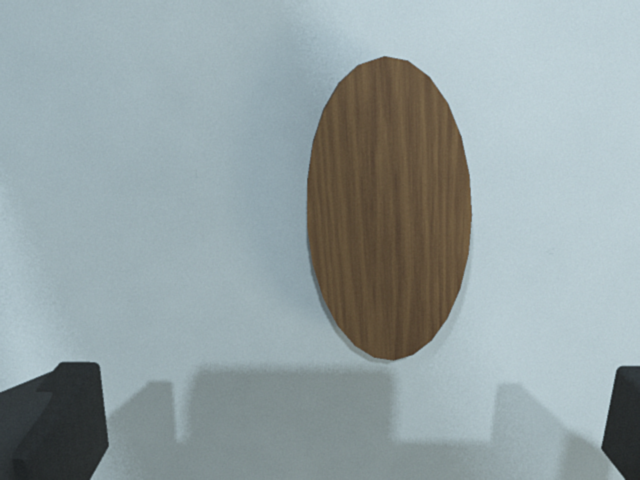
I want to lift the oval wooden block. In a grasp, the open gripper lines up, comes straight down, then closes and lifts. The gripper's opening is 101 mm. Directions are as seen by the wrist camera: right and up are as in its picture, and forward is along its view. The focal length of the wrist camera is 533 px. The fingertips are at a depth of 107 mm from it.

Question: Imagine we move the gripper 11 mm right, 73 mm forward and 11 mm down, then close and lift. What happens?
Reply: A finger catches its edge, and pushes it aside.

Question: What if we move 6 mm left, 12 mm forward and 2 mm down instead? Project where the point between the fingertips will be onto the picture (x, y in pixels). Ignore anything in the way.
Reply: (328, 398)

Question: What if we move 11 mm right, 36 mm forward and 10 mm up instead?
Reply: (388, 327)
